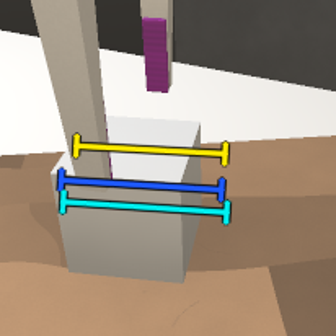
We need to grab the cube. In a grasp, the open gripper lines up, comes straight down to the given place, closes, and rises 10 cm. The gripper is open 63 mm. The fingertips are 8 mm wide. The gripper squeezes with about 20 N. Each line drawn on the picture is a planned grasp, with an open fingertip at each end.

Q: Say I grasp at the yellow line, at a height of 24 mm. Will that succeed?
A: No
